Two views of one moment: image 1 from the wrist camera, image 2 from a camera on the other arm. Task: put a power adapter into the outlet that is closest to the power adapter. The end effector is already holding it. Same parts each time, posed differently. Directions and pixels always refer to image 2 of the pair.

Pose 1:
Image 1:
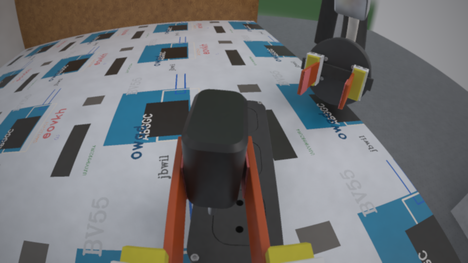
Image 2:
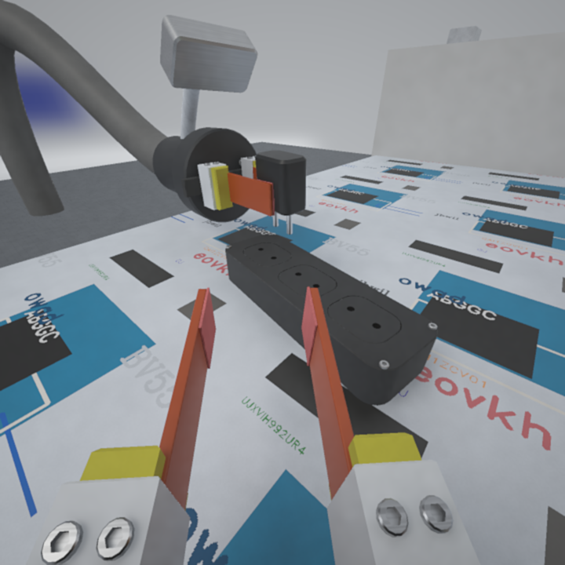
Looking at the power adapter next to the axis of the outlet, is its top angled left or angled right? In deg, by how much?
Left, 1.8 deg
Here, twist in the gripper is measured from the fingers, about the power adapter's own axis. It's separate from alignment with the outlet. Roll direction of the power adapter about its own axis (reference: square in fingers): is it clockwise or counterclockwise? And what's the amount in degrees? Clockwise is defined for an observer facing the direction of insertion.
Clockwise, 5.9 deg
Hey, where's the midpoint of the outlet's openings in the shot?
(267, 253)
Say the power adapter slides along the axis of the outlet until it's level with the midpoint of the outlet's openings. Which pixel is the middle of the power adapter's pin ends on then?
(282, 248)
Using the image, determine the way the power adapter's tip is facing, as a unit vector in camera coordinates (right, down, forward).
[0.04, 0.81, 0.58]

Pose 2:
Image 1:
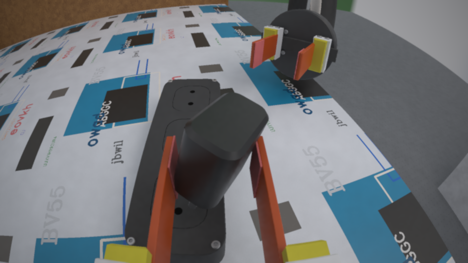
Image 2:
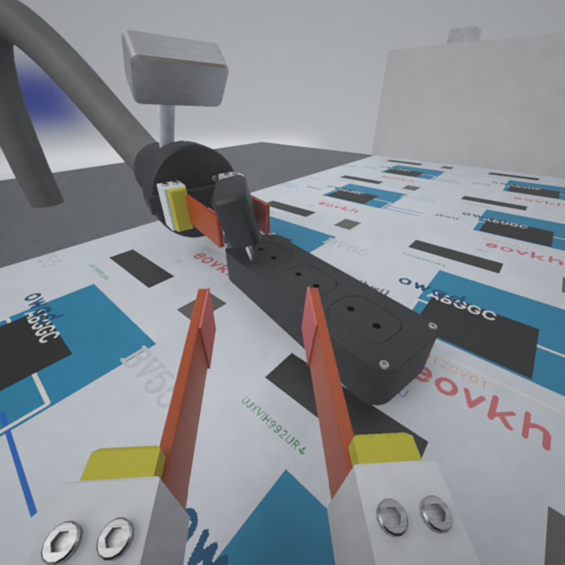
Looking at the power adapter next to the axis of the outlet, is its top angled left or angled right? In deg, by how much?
Left, 13.2 deg
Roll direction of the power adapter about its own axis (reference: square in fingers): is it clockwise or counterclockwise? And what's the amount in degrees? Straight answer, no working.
Clockwise, 31.0 deg
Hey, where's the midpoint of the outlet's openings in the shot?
(267, 253)
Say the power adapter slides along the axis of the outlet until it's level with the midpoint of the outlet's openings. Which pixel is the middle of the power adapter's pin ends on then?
(253, 257)
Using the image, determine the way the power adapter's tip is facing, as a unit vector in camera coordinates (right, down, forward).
[0.22, 0.71, 0.67]
